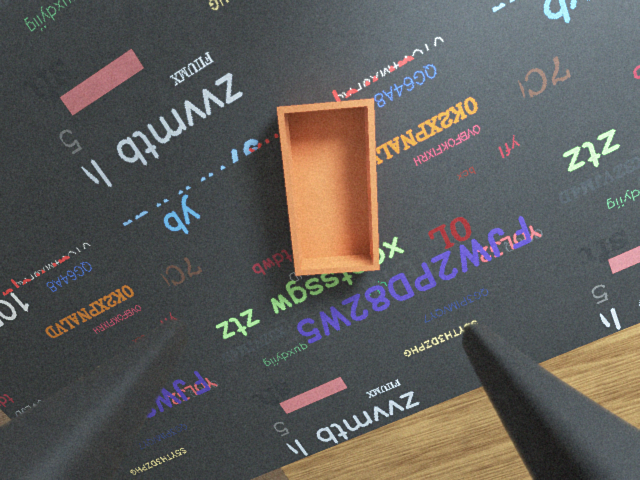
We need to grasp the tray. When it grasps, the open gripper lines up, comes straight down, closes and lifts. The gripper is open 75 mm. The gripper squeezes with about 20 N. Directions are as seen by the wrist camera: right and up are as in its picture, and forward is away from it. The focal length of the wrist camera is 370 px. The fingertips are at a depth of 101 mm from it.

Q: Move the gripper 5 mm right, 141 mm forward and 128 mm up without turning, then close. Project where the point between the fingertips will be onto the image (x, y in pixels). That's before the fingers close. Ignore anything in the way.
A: (329, 82)

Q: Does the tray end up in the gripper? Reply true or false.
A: false
